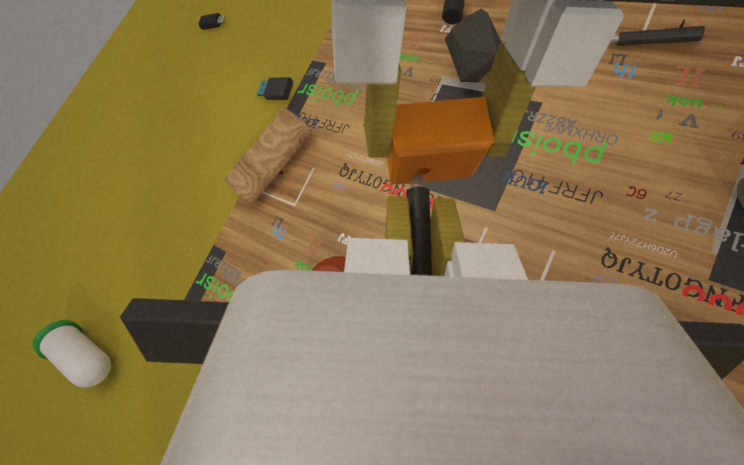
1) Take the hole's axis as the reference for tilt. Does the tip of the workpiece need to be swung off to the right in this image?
No.

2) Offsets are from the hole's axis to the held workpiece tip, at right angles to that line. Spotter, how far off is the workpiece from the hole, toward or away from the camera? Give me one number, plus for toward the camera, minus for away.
-3.3 mm

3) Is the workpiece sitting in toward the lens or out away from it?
out

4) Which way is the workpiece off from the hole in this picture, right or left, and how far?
Left, 1.8 mm

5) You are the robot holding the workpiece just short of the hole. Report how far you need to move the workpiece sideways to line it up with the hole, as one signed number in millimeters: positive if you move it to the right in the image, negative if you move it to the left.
+1.8 mm
